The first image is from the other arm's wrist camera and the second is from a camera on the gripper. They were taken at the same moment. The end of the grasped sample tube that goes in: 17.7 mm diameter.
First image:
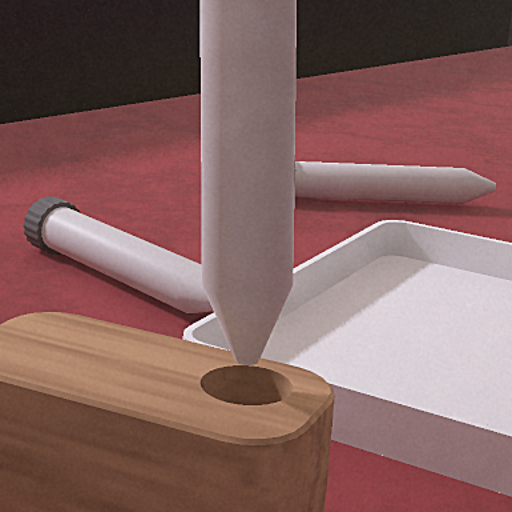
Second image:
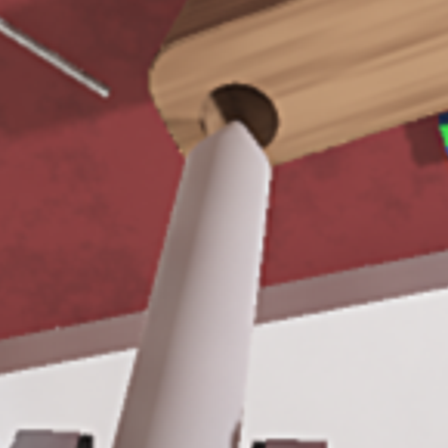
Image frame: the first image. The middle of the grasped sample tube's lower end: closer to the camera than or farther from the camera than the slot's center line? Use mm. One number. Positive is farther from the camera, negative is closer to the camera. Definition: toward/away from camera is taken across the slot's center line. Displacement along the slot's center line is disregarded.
0

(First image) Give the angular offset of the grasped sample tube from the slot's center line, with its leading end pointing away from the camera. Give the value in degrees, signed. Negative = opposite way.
-4

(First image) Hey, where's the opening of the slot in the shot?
[246, 384]

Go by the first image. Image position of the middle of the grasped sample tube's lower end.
[247, 361]

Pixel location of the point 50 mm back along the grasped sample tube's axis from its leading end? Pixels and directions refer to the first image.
[248, 108]

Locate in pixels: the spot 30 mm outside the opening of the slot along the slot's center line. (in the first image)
[255, 240]

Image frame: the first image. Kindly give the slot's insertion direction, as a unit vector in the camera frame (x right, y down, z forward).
[-0.06, 0.96, 0.29]

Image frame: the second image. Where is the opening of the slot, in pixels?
[238, 119]

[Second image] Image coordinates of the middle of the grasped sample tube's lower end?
[234, 130]

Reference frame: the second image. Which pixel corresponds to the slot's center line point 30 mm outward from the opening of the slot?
[211, 197]

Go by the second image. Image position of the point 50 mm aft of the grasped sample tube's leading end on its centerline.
[206, 284]

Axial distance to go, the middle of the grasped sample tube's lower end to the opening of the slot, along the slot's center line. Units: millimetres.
5 mm

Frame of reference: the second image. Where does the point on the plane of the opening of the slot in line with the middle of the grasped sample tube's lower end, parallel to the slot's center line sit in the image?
[239, 118]

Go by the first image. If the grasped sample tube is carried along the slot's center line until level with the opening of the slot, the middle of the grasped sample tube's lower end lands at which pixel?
[245, 384]
